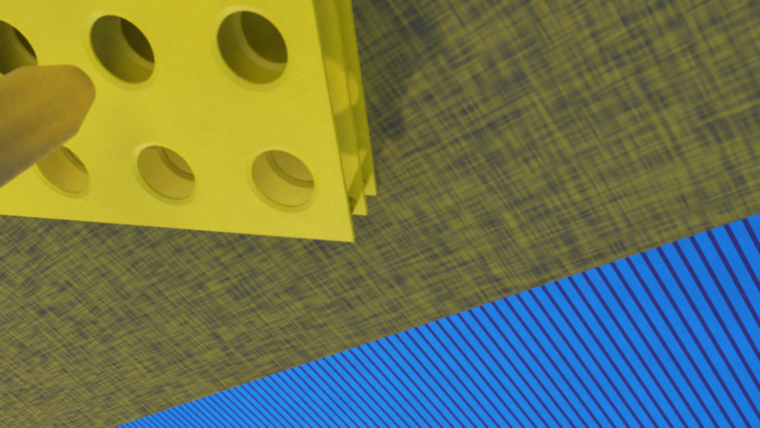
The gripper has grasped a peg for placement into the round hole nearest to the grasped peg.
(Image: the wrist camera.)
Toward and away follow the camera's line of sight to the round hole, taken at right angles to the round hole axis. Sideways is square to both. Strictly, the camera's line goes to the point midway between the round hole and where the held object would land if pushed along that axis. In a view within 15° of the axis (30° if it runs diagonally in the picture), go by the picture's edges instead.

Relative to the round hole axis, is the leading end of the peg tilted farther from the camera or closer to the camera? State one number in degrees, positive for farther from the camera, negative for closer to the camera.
0

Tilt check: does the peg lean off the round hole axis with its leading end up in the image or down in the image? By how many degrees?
2° down

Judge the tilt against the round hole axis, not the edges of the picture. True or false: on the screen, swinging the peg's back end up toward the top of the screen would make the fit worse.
True
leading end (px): [76, 85]
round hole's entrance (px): [120, 51]
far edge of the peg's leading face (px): [63, 93]
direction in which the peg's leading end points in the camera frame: [0.28, -0.56, 0.78]
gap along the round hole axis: 23.5 mm
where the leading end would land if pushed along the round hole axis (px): [122, 54]
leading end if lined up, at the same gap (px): [73, 82]
